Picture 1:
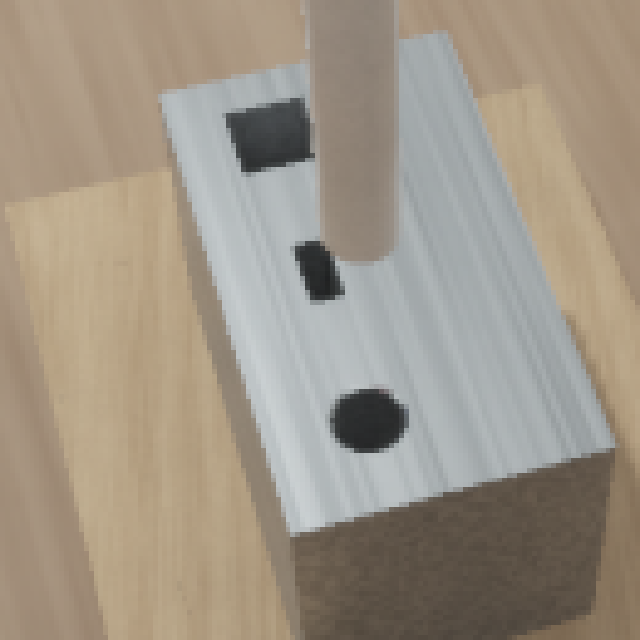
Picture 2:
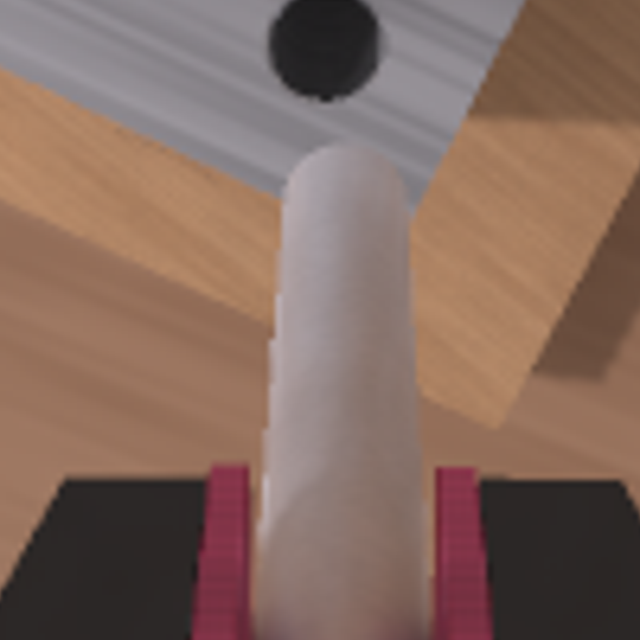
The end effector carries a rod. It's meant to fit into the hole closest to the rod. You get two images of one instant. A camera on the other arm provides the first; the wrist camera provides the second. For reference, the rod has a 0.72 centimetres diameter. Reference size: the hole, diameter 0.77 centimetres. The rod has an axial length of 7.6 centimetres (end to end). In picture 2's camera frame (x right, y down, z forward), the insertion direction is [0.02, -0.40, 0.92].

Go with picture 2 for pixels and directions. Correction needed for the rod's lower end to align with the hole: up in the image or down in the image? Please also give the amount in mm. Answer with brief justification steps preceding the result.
Tip at (345, 203), hole at (325, 46)
Gap along the axis ≈ 35.0 mm
Pushed straight in, it lands at (346, 62)
Its miss has a component of 15.6 px down in the image
Scale that way ≈ 14.52 px/mm
Offset = 15.6 / 14.52 = 1.1 mm
Answer: 1.1 mm up

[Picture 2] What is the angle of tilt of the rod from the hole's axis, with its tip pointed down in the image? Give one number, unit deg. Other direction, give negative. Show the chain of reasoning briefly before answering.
Tip at (345, 203)
50 mm back along its center line: (342, 514)
If it were straight, that would be at (342, 514)
The difference has a component of 0.0 px up in the image
At about 21.01 px/mm, that's 0.0 / 21.01 = 0.0 mm
Its tail end leans asin(0.0 / 50) = 0° that way
Answer: 0
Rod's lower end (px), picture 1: (360, 230)
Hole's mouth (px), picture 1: (368, 418)
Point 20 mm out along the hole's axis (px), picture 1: (363, 309)
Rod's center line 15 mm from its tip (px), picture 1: (355, 123)
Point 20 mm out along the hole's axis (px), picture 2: (323, 120)
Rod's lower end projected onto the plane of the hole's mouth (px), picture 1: (369, 433)
